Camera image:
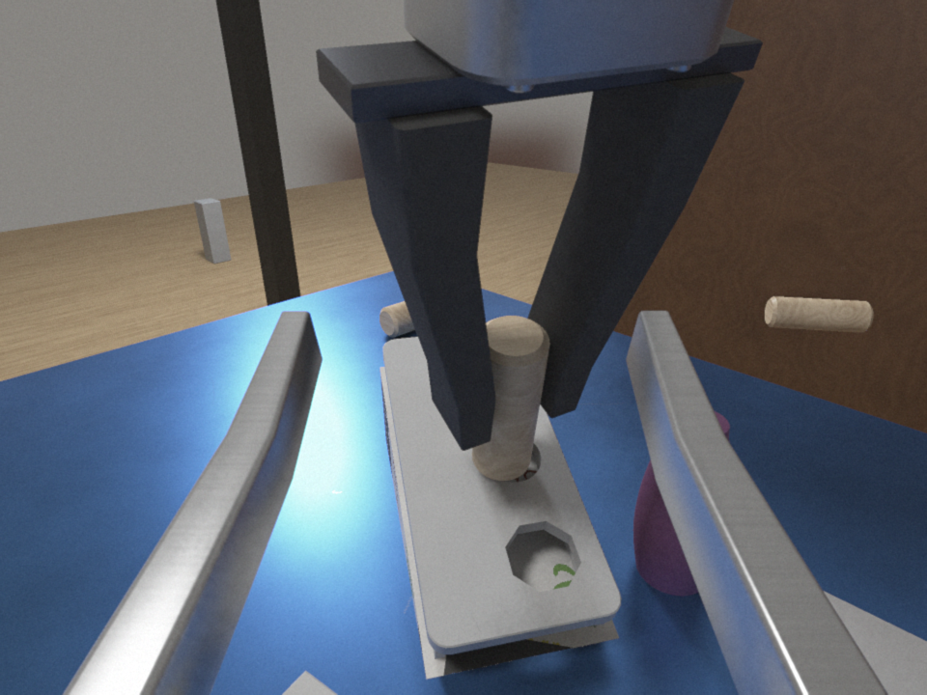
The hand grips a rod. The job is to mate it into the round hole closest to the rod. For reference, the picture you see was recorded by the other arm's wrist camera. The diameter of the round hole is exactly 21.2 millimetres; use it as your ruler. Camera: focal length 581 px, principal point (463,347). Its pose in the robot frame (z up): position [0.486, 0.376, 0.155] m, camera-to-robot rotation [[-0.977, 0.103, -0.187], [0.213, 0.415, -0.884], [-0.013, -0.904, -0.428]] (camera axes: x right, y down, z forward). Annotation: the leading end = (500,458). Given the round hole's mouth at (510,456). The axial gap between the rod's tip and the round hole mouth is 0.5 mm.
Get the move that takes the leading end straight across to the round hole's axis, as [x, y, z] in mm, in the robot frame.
[-3.8, -0.7, 0.2]
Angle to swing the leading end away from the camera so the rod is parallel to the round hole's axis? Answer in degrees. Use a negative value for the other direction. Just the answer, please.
-2
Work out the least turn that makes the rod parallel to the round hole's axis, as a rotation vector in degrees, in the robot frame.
[1, -2, 1]
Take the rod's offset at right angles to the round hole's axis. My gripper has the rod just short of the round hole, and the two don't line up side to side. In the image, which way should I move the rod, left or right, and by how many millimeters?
Right, 3 mm
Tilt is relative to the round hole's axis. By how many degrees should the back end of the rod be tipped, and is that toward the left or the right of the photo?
2°, toward the right.
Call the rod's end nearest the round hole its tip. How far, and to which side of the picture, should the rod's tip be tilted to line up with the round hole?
2° to the left
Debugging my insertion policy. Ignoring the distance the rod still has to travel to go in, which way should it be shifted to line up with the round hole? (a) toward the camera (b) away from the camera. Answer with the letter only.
b
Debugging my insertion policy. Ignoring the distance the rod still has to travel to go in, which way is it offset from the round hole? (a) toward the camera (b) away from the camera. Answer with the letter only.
a
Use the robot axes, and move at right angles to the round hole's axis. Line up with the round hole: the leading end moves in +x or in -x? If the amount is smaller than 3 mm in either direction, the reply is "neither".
-x
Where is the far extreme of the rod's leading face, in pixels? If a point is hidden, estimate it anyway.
(504,439)
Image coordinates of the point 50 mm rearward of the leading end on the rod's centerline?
(511,357)
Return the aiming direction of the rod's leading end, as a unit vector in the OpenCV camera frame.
[-0.01, 0.71, 0.70]
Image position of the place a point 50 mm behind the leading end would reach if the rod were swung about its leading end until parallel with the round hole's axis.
(518,354)
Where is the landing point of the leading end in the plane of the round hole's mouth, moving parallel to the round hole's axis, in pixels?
(500,459)
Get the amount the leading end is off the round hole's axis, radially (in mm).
4 mm
